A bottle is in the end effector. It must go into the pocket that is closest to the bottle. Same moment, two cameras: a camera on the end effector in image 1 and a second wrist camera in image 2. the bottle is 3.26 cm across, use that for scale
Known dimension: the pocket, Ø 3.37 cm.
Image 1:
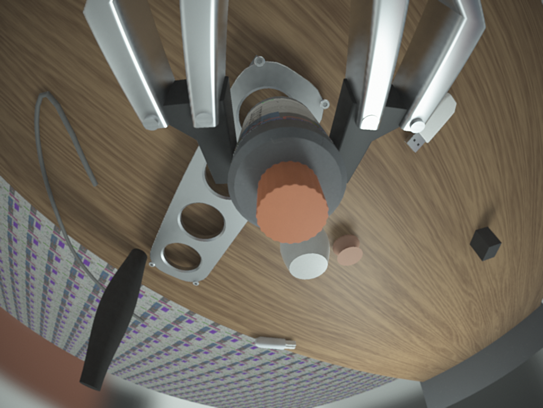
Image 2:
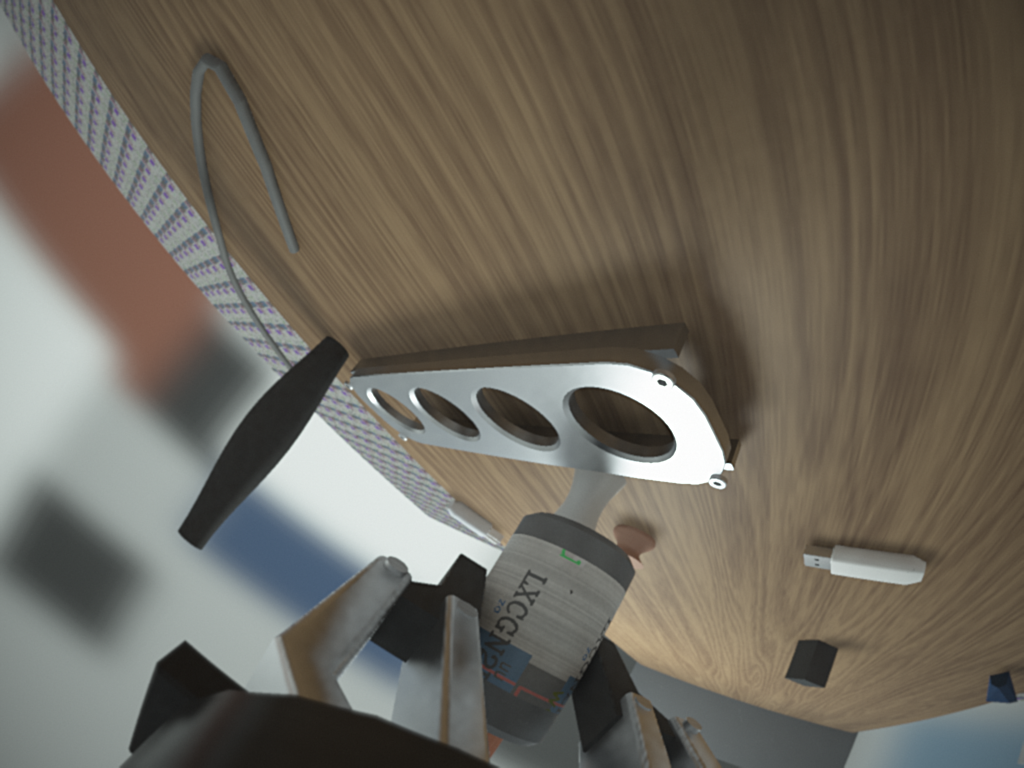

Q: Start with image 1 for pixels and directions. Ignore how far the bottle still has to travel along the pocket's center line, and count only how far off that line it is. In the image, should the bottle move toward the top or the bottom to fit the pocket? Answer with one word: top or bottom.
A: bottom

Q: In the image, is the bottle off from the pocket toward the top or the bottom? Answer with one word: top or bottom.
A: top

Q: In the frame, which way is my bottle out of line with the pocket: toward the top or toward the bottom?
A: top

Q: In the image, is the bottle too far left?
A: No

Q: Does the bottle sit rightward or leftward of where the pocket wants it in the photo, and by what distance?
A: Rightward, 4.6 mm

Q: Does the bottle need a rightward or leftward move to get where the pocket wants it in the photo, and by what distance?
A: Leftward, 4.6 mm
